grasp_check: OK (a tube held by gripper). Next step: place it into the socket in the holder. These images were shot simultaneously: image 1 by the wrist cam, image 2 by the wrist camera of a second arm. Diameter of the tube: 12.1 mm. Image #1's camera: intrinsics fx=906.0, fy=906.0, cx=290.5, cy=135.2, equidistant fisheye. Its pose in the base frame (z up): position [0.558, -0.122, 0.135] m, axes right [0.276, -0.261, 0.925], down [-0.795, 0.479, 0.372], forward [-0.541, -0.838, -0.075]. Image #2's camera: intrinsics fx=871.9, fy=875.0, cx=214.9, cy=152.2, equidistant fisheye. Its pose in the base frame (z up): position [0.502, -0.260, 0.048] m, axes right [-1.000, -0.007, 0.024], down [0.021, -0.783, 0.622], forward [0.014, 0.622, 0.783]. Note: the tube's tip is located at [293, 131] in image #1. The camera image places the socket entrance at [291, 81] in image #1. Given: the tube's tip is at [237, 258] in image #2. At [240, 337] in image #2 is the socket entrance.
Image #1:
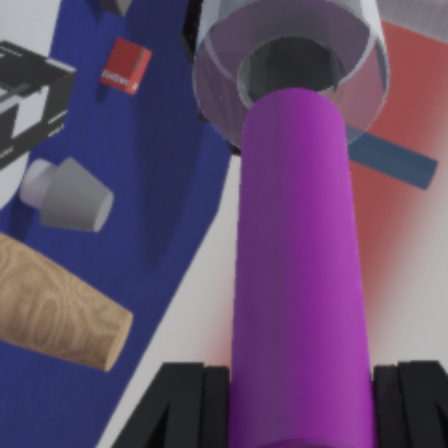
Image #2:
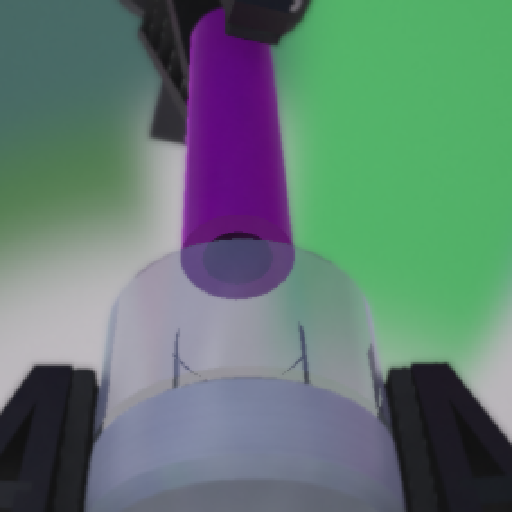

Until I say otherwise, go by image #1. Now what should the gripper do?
It's lined up and straight, so slide it straight in.
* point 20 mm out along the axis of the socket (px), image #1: [294, 175]
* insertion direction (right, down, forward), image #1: [-0.02, -0.57, 0.82]
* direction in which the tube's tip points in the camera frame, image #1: [-0.01, -0.57, 0.82]
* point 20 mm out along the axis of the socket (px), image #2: [236, 207]
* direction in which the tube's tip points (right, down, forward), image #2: [0.00, 0.57, -0.82]
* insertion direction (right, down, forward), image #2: [0.00, 0.57, -0.82]
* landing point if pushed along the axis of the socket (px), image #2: [239, 337]
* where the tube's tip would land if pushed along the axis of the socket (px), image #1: [291, 81]
